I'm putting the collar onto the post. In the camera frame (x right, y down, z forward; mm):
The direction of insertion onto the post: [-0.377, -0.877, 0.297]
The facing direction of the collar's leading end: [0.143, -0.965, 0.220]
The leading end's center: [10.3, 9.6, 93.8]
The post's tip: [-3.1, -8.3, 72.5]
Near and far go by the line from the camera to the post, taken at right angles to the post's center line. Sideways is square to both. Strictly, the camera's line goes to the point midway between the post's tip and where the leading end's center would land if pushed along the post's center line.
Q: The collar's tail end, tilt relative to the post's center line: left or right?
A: Left
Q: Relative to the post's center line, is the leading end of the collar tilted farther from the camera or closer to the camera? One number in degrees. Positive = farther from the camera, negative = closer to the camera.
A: -1
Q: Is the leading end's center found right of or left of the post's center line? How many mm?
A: Right, 4.2 mm
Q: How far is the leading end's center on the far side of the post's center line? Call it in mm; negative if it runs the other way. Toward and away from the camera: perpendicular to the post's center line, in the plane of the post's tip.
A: 27.0
